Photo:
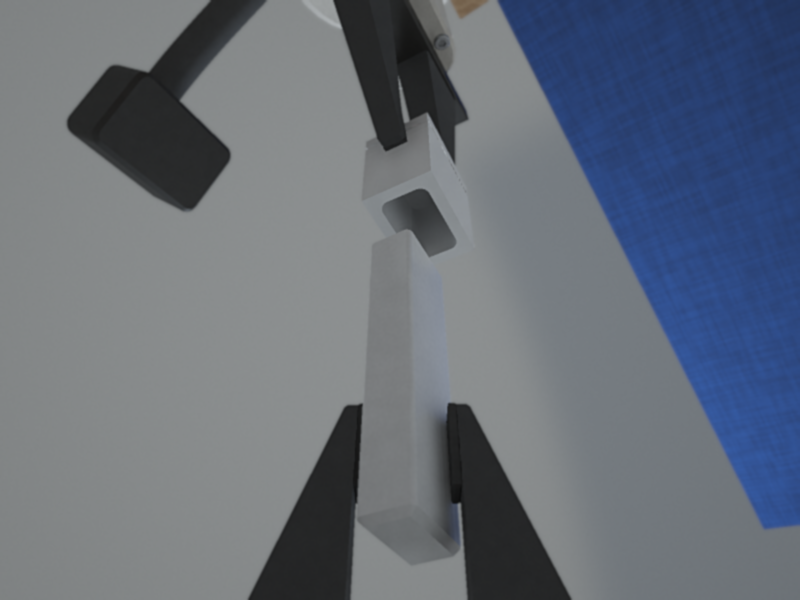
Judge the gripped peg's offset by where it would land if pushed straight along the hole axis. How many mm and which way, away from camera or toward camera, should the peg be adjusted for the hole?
2.8 mm toward the camera.
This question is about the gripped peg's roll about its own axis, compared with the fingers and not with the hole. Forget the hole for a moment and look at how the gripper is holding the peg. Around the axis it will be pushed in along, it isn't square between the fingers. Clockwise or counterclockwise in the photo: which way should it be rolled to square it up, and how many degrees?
clockwise, 27 degrees
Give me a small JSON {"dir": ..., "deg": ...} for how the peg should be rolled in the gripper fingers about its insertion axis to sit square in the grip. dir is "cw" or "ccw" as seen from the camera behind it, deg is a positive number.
{"dir": "cw", "deg": 27}
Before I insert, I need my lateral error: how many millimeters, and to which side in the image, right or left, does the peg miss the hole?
2.8 mm, left
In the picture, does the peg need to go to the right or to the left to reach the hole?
It needs to go to the right.
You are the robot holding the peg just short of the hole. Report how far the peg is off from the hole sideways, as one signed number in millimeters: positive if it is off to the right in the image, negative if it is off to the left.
-2.8 mm
